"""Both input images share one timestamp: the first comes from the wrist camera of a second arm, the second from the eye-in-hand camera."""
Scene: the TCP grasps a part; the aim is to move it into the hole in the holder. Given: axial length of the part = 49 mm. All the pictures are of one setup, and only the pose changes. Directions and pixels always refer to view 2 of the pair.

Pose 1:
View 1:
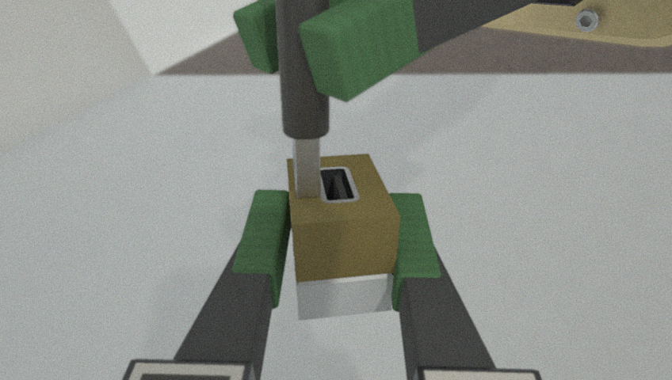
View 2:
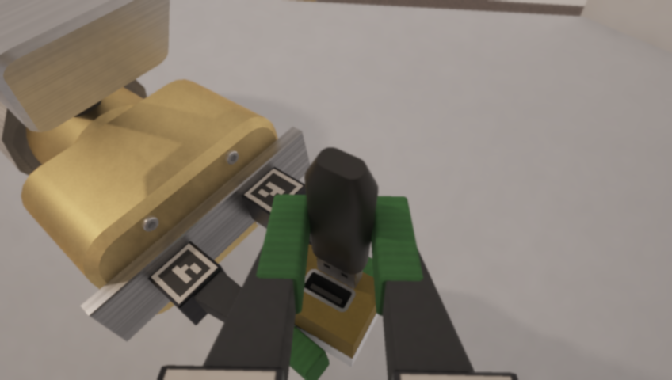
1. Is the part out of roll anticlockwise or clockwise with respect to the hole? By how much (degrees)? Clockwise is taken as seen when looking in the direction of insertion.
Clockwise, 0.1°

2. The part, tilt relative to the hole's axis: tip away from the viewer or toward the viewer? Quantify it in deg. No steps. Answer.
Away, 1.3°
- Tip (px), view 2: (339, 272)
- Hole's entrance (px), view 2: (327, 289)
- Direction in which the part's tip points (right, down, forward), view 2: [0.00, 0.57, 0.82]
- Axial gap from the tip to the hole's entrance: 0.3 mm

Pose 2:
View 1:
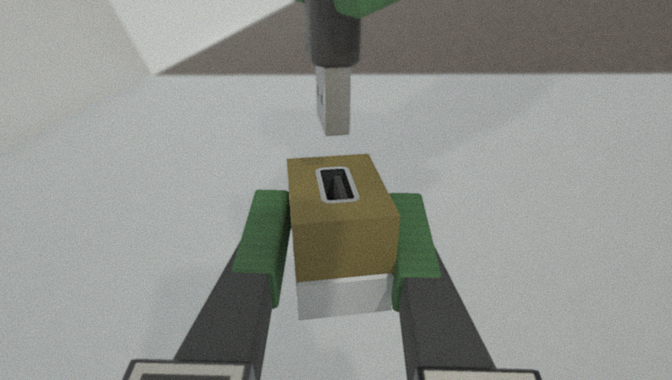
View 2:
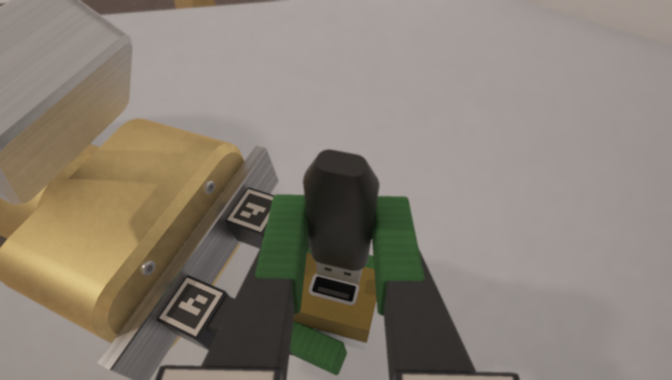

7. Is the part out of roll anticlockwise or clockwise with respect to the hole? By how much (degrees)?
Anticlockwise, 1.1°

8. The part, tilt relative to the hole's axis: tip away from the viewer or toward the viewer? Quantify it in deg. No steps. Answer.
0.0°
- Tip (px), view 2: (339, 272)
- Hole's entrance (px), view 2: (334, 288)
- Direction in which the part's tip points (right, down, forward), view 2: [0.00, 0.57, 0.82]
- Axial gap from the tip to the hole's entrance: 12.0 mm
